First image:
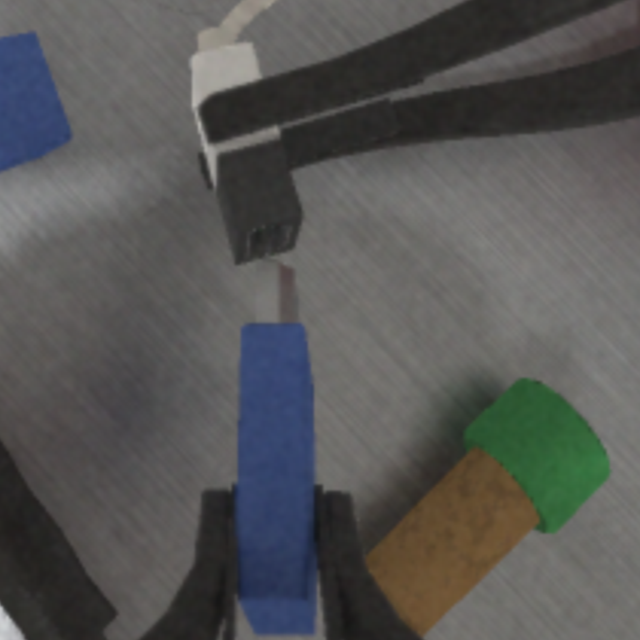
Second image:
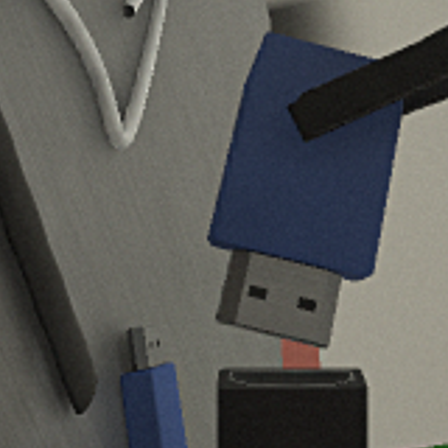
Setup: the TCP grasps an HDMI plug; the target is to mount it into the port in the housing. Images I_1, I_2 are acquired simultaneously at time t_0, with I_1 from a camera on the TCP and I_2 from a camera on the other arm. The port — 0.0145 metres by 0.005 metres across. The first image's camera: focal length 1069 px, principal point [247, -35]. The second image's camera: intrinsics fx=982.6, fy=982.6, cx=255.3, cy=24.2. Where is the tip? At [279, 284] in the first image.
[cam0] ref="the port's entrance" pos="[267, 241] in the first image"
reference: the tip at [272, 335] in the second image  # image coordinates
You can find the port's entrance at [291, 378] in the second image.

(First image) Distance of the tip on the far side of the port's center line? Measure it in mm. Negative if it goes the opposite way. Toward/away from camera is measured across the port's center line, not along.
2
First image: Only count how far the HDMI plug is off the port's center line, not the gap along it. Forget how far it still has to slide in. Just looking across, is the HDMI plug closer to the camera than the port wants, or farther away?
farther away
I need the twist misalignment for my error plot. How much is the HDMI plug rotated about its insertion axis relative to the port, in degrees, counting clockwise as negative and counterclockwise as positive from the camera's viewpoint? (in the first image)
6°
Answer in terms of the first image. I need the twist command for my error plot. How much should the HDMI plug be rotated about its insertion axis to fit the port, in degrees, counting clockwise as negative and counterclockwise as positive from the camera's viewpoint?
-6°
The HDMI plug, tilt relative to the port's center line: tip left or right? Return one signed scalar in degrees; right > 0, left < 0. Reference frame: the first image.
15
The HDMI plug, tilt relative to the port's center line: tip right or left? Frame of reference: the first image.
right
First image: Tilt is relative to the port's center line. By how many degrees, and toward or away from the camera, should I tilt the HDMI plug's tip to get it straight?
15 degrees, toward the camera.
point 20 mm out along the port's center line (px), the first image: [313, 404]
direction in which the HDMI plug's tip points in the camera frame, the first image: [0.02, -0.75, 0.66]
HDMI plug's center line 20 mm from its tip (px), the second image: [305, 176]
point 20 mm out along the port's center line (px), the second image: [290, 211]
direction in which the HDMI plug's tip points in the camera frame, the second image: [-0.22, 0.91, -0.35]
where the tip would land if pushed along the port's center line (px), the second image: [272, 378]
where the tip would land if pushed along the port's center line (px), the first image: [268, 245]
